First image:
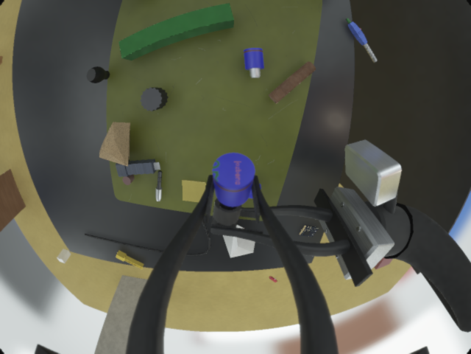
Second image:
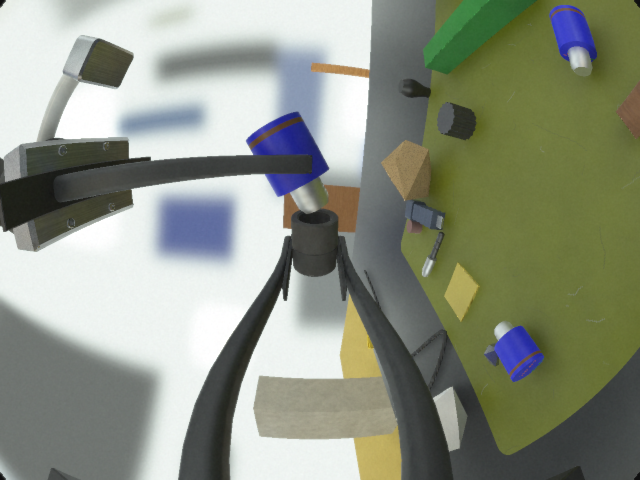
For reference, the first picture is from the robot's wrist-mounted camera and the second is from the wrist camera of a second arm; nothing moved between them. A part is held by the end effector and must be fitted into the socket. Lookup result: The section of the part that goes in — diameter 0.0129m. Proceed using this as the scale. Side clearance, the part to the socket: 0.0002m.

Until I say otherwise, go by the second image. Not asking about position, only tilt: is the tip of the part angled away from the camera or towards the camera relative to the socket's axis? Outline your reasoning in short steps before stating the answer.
If it were straight, the part would be seen about 69° from end-on
It's seen about 78° from end-on
Its rear end leans 78 - 69 = 9° away from the camera, so its tip points towards the camera
Answer: towards

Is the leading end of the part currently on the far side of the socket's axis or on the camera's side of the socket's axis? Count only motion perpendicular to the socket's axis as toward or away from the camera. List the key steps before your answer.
The second image: tip at [317, 207], socket at [314, 216]
The first image: tip at [232, 197], socket at [228, 203]
Let g be the gap along the axis, d the offset away from the second image's camera, and s the offset to the right in the second image
s ≈ 0.9 mm
In the second image it looks 3.6 mm out along the axis: 0.92 g + 0.4 d = 3.6
In the first image it looks 1.9 mm across the axis (right is positive): -1.0 d - 0.1 s = 1.9
Solving: g = 4.8 mm, d = -2.0 mm
Answer: camera's side

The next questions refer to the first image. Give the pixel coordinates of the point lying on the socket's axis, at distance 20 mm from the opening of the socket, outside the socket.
[233, 179]

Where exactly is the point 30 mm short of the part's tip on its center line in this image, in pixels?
[233, 175]

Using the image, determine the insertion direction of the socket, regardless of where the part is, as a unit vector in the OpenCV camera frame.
[-0.18, 0.85, 0.49]

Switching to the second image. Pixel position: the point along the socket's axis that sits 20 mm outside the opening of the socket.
[315, 168]

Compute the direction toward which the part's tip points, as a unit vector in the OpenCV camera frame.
[0.46, 0.82, 0.32]

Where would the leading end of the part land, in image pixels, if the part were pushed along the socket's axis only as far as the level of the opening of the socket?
[316, 218]

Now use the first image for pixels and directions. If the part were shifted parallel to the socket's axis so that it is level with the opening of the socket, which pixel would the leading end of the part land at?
[231, 202]
